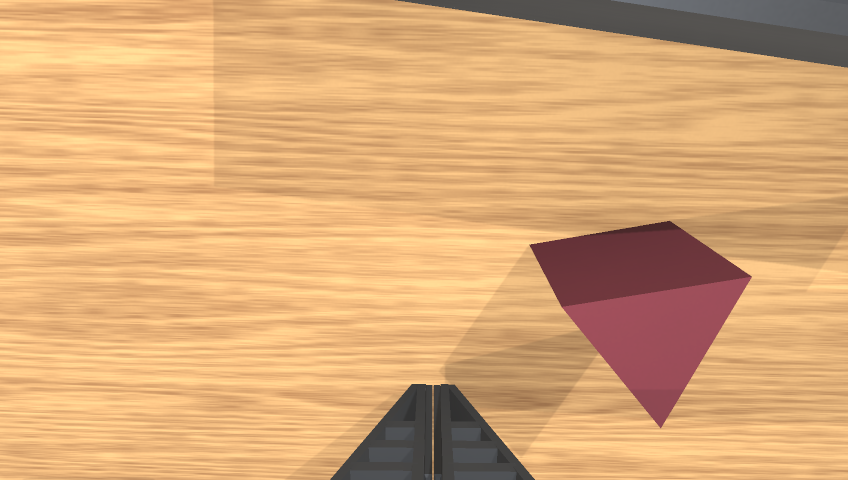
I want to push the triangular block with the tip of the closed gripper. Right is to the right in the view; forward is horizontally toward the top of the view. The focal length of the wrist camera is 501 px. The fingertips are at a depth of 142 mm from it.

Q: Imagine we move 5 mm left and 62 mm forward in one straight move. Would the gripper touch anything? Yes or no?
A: No
